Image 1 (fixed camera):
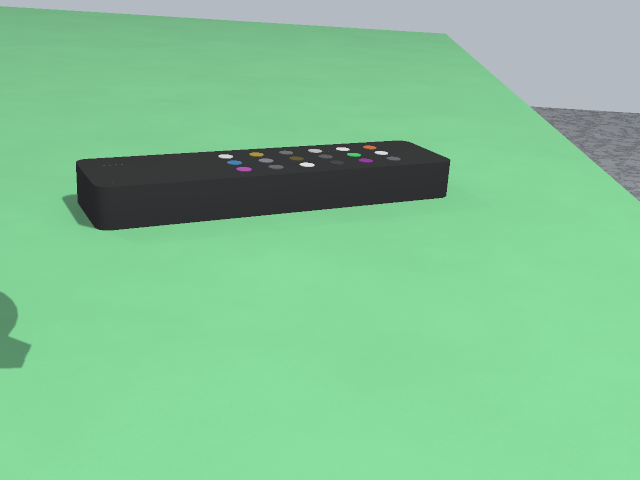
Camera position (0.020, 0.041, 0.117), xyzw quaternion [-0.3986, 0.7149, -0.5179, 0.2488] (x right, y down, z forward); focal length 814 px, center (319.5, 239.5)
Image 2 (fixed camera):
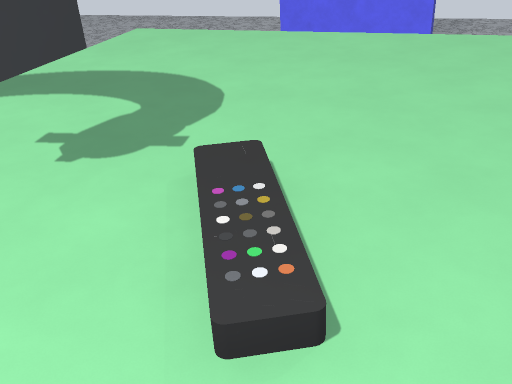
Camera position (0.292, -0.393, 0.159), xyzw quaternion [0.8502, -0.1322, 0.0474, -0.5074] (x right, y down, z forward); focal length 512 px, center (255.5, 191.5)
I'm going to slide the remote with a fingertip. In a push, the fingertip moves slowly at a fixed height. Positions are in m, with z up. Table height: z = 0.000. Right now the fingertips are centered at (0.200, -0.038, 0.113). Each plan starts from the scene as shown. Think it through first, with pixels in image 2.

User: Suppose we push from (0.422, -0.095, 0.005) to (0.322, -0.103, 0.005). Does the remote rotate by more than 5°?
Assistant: Center of mass: (244, 220)
Path: (330, 160) to (189, 190)
Looking along the push, its line passes 0.056 m right of the center of mass.
Pushing on the right turns it counterclockwise.
Answer: Yes

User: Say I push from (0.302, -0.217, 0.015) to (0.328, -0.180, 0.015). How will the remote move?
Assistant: Center of mass: (244, 220)
Path: (183, 296) to (225, 239)
The line of the push goes through the center of mass.
The fingertip meets that side 62° from head-on, so it slides along it, and the force ends up right of the center of mass.
That turns it counterclockwise.
Answer: It slides, and turns counterclockwise by about 10° (seen from above).

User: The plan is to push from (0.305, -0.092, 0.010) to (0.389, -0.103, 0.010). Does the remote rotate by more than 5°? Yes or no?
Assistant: Center of mass: (244, 220)
Path: (160, 180) to (289, 166)
Looking along the push, its line passes 0.060 m left of the center of mass.
Pushing on the left turns it clockwise.
Answer: Yes

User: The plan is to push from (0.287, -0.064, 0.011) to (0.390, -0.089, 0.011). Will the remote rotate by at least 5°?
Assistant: Center of mass: (244, 220)
Path: (129, 166) to (284, 156)
Looking along the push, its line passes 0.077 m left of the center of mass.
Pushing on the left turns it clockwise.
Answer: Yes
